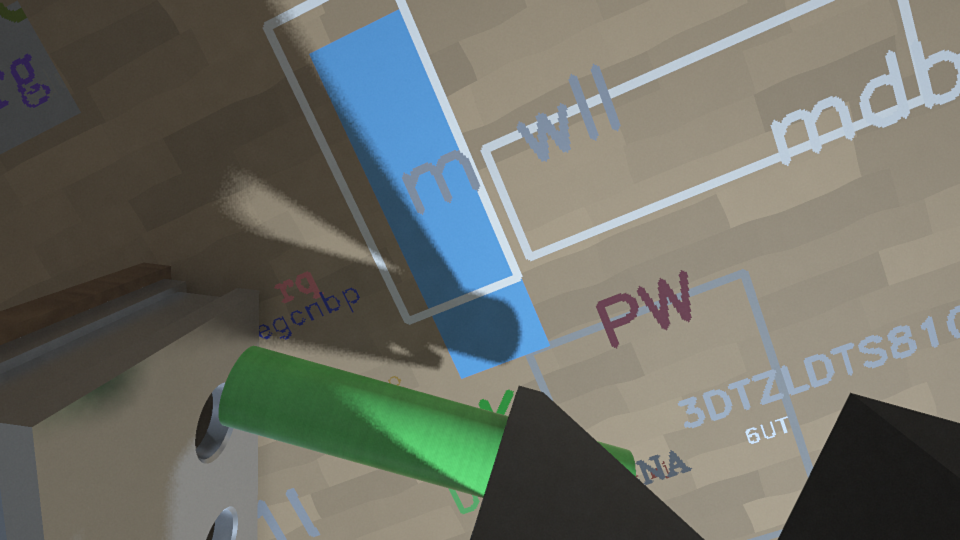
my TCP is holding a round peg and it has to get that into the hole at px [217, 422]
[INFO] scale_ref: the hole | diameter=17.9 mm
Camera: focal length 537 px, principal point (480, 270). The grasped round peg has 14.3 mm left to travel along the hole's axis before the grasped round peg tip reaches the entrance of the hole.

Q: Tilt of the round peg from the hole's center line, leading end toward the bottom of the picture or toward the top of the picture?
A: up

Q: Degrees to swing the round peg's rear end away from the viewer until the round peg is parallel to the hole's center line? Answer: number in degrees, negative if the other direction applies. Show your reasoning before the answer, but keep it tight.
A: If it were straight, the round peg would be seen about 66° from end-on
It's seen about 70° from end-on
Its rear end leans 70 - 66 = 4° away from the viewer, so its leading end points toward the viewer
Final answer: -4

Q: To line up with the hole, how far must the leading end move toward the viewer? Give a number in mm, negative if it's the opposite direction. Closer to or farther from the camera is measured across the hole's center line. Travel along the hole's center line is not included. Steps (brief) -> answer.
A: Leading end at (241, 385), hole at (217, 422)
Gap along the axis ≈ 14.3 mm
Pushed straight in, it lands at (174, 376)
Its miss has a component of 53.9 px toward the viewer
Scale that way ≈ 2.18 px/mm
Offset = 53.9 / 2.18 = 24.7 mm
Final answer: -24.7

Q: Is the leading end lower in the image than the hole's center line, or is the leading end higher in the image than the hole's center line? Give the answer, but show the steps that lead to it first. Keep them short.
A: Leading end at (241, 385), hole at (217, 422)
Gap along the axis ≈ 14.3 mm
Pushed straight in, it lands at (174, 376)
Its miss has a component of 39.9 px toward the top of the picture
Scale that way ≈ 4.59 px/mm
Offset = 39.9 / 4.59 = 8.7 mm
Final answer: higher

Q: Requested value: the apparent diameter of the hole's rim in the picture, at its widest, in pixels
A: 76 px

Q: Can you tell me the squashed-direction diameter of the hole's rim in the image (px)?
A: 32 px

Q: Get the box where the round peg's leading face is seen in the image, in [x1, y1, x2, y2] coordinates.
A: [218, 345, 260, 425]

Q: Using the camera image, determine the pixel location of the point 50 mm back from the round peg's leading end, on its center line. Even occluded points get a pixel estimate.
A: (470, 449)

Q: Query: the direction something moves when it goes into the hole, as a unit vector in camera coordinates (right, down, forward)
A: [-0.99, -0.12, 0.04]

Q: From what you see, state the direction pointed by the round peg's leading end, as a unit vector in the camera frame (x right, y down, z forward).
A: [-0.96, -0.27, 0.00]

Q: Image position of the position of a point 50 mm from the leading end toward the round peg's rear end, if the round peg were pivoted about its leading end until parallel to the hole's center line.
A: (477, 416)
